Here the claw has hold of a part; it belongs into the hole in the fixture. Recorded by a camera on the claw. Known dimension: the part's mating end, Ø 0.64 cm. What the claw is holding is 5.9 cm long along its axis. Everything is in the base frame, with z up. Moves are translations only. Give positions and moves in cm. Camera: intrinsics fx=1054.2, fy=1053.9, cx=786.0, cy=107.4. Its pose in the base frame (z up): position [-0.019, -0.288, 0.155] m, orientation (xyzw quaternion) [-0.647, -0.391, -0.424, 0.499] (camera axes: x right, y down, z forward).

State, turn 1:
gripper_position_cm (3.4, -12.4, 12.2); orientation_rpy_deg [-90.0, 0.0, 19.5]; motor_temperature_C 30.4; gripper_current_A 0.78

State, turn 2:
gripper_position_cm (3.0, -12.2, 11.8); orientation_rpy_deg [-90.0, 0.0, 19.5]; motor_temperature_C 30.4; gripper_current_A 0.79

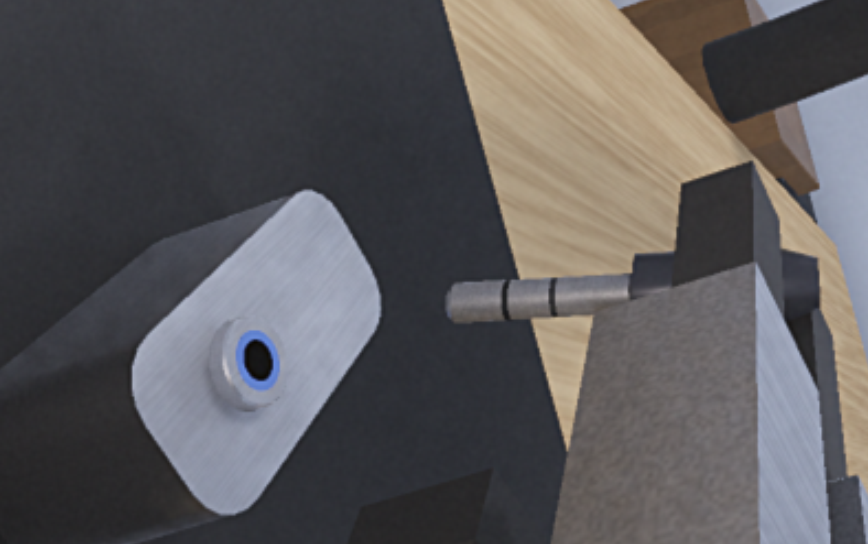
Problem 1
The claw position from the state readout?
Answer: (3.0, -12.2, 11.8)

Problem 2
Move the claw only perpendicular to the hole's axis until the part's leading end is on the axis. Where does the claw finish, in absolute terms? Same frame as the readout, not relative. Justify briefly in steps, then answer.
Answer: Now at (3.0, -12.2, 11.8)
Move by (-0.1, 0.0, 0.0)
x: 3.0 - 0.1 = 2.9
y: -12.2 + 0.0 = -12.2
z: 11.8 + 0.0 = 11.8
Final answer: (2.9, -12.2, 11.8)

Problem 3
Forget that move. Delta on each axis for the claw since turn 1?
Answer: (-0.4, 0.2, -0.4)

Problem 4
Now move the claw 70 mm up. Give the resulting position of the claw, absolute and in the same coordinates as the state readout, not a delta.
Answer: (3.0, -12.2, 18.8)
